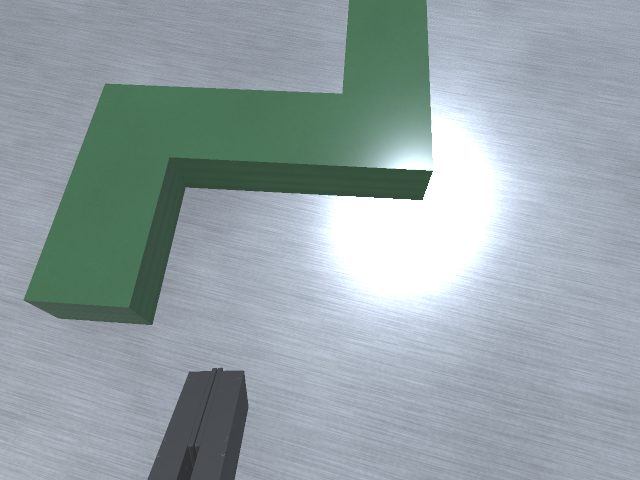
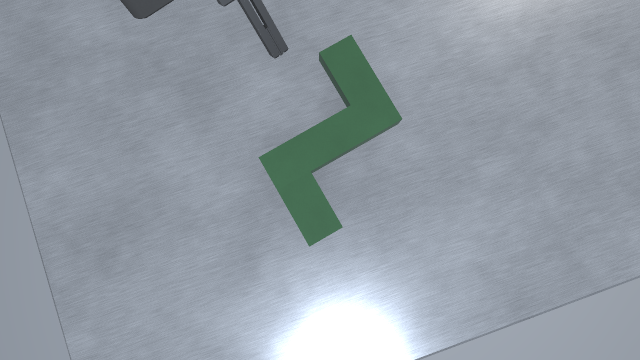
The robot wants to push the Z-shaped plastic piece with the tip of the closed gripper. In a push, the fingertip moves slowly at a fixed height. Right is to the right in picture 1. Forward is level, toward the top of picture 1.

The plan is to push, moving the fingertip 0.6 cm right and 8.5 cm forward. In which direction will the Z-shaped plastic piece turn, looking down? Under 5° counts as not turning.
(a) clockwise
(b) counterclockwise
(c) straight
c
